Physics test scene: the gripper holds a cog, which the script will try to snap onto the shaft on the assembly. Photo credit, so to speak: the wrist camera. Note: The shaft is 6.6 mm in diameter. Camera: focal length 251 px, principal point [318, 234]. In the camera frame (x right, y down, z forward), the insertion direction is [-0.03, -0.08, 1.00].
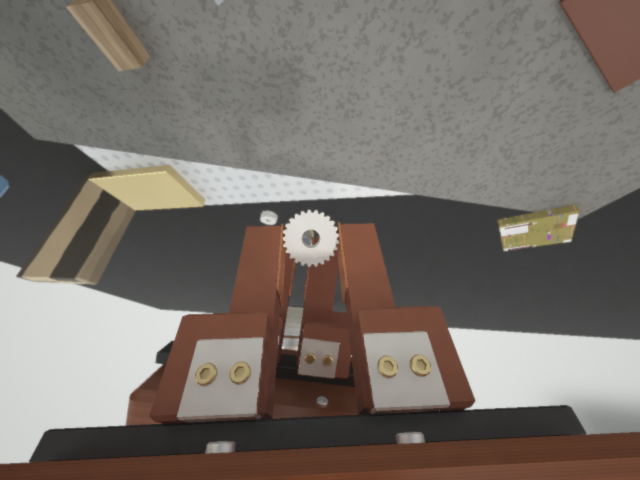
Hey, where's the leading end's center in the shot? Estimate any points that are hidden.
[310, 236]
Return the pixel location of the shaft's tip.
[304, 243]
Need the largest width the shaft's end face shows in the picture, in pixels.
12 px
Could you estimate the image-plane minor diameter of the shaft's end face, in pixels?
12 px
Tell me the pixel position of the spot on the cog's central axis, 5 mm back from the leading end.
[310, 237]
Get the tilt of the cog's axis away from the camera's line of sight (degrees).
5 deg
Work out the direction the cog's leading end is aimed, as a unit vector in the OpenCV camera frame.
[-0.03, -0.08, 1.00]
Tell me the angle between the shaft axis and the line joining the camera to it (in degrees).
7 deg
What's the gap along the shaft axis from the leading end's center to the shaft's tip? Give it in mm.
Can't tell exactly from nearly end-on: roughly 0 to 10 mm. A look from the side would help.
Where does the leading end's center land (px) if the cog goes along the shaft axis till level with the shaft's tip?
[310, 236]
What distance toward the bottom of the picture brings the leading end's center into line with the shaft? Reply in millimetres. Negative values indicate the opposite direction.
3.1
